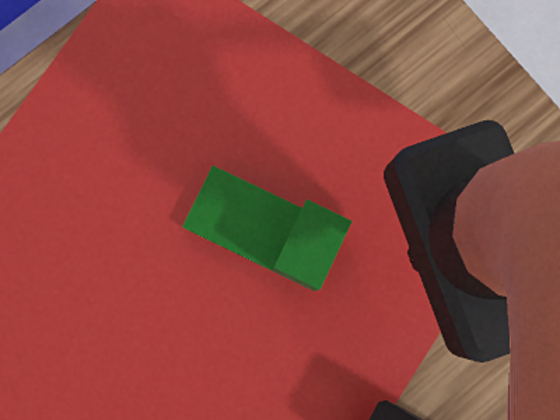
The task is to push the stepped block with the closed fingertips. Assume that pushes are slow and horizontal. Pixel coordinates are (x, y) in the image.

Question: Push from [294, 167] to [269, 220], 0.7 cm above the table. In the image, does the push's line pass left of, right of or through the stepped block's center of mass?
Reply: Left of it

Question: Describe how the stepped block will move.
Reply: It slides, and turns counterclockwise by about 25° (seen from above).
